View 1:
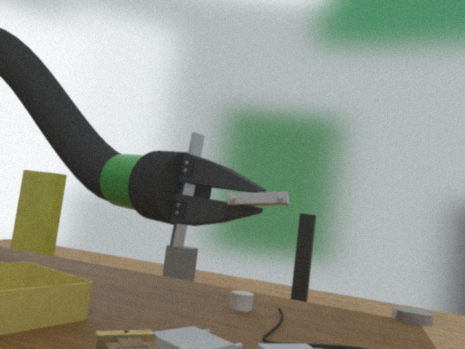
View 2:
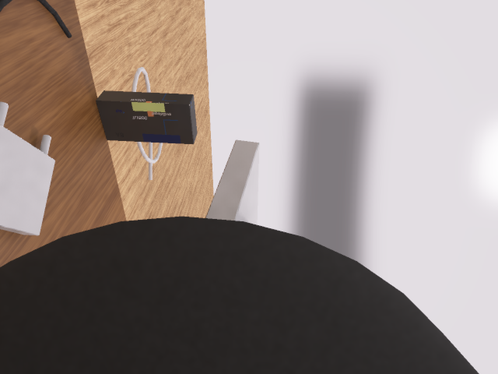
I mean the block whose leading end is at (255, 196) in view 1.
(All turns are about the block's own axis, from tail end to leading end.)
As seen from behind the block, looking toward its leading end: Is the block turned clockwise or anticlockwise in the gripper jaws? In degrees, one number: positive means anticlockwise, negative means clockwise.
-11
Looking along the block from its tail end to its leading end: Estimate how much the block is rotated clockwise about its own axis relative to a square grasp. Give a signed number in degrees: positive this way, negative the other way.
11
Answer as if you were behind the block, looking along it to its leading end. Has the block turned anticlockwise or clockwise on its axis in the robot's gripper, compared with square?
clockwise
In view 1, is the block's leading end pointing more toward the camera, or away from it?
toward
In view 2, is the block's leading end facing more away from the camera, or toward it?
away
